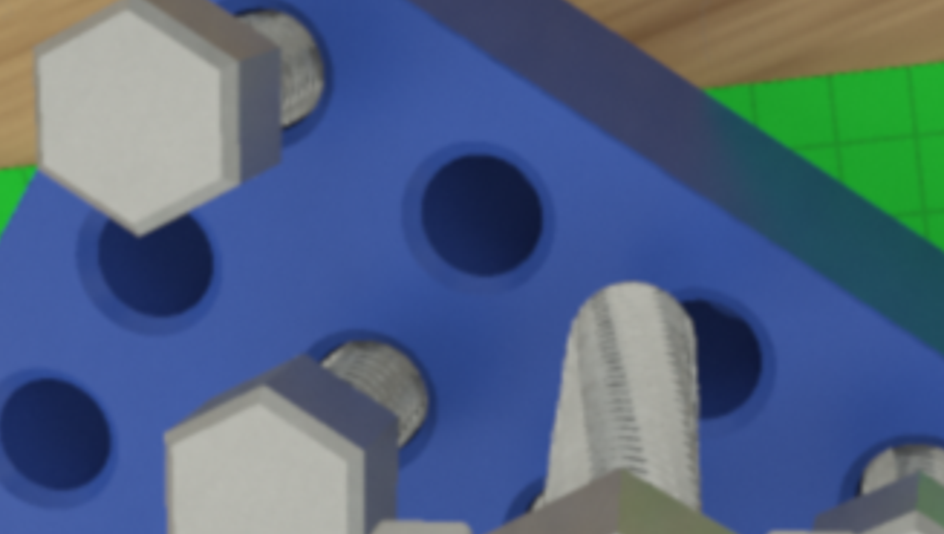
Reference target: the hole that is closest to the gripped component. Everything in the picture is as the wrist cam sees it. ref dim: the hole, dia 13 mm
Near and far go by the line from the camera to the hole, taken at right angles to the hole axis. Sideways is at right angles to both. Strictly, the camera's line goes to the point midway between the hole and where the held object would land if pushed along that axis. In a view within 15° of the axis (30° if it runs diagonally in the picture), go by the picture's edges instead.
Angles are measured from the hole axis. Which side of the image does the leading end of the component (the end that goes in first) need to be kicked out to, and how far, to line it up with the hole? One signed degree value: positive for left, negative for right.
-9°

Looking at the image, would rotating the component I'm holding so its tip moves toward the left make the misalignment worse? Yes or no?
Yes

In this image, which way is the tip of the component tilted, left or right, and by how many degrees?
Left, 9 degrees

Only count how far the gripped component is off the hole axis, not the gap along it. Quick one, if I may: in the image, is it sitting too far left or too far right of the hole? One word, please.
left

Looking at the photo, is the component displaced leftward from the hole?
Yes

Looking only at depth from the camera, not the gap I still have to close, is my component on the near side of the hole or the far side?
It's on the near side.
